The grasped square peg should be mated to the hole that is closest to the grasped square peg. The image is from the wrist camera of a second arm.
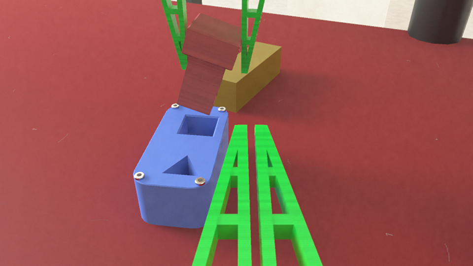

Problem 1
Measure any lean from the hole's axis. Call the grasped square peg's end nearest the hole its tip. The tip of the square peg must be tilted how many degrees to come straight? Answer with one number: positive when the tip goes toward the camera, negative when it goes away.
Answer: +3.0°

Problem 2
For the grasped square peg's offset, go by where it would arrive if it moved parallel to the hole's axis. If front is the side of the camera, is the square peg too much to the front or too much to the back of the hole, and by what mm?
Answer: Too much to the back, 7.3 mm.

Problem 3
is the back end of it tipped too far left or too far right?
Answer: right

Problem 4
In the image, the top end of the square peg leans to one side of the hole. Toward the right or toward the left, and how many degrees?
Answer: Toward the right, 17.2°

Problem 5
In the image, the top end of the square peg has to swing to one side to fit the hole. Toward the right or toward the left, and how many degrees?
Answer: Toward the left, 17.2°
